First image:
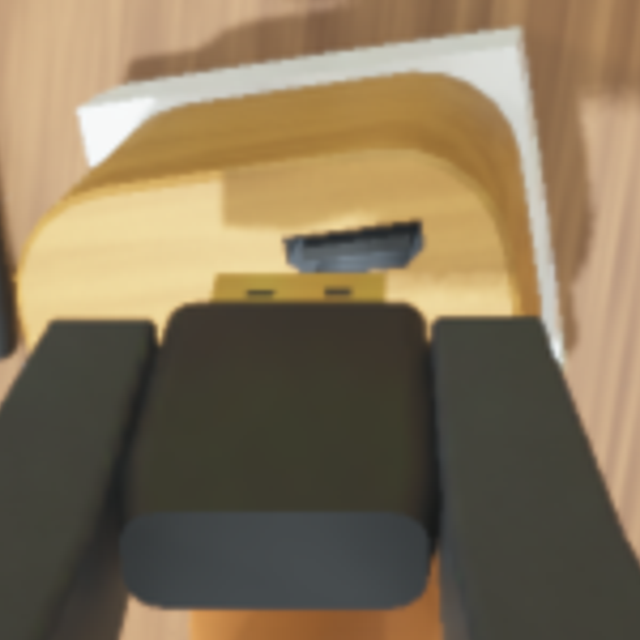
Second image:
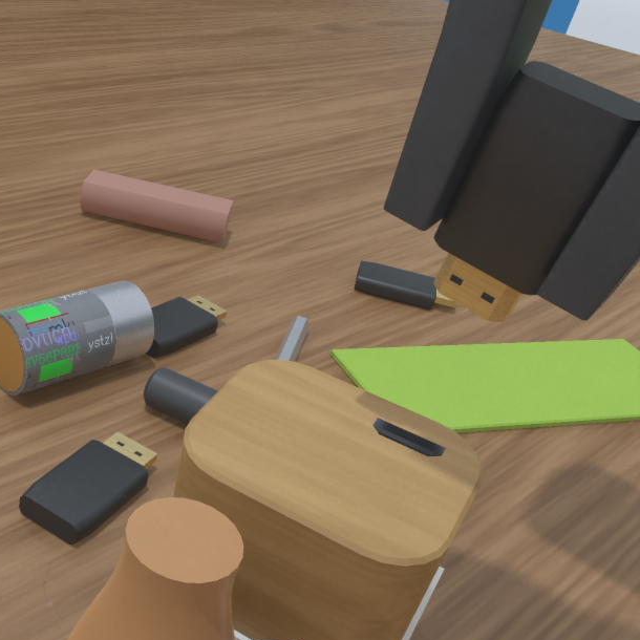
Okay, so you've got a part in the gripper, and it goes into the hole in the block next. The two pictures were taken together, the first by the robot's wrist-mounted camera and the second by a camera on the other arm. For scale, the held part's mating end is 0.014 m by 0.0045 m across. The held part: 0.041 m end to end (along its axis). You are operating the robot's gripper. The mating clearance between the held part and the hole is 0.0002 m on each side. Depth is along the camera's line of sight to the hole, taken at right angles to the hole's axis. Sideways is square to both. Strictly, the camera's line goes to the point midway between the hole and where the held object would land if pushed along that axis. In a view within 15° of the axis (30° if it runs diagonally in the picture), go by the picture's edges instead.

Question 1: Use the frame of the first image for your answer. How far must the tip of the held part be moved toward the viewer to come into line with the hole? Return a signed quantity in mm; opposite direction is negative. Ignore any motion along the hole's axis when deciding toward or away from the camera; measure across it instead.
-4.9

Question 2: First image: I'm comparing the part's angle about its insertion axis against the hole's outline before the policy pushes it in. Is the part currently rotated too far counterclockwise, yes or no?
No.

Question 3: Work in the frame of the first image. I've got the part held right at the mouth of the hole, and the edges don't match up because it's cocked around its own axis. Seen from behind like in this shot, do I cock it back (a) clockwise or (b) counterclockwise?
b

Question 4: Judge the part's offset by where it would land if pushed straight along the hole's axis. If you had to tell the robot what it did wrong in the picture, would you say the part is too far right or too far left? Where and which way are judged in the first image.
I'd say it's too far left.

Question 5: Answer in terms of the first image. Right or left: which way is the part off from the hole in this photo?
It's off to the left.

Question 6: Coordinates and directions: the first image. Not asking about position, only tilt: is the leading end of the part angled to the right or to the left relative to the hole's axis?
Left

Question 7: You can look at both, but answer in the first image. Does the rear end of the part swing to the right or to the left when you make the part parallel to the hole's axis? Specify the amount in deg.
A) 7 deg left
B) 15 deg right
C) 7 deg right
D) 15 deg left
A

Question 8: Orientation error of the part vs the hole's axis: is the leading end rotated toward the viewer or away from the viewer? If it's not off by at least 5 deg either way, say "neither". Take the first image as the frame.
neither
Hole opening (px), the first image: [354, 250]
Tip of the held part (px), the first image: [301, 297]
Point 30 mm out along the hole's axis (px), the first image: [312, 362]
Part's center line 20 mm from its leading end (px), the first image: [290, 407]
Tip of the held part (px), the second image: [467, 302]
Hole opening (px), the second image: [407, 438]
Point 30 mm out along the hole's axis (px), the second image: [458, 314]
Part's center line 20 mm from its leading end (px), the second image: [518, 208]
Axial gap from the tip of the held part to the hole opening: 29.8 mm
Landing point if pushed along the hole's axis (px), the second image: [417, 424]
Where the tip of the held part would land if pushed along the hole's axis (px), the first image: [346, 197]

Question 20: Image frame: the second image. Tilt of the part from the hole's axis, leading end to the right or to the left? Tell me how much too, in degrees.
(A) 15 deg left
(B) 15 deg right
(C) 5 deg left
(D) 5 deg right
C
